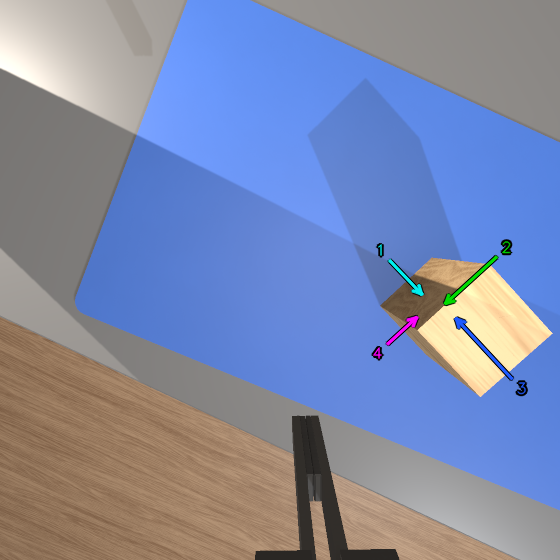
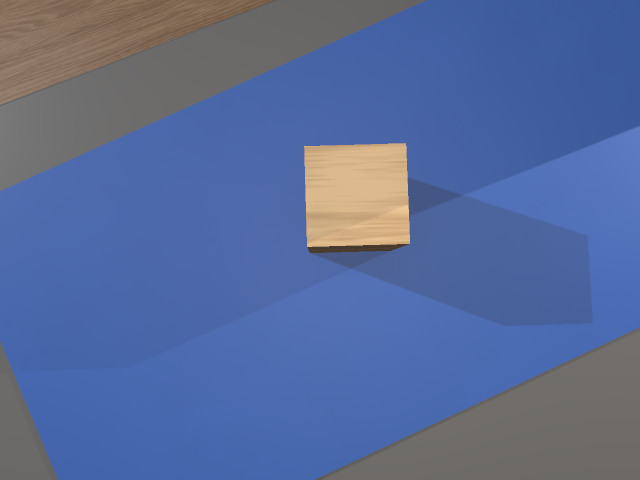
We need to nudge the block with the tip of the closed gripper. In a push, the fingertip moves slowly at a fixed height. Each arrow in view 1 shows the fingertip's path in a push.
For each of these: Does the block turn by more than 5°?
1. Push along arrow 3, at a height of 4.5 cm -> No
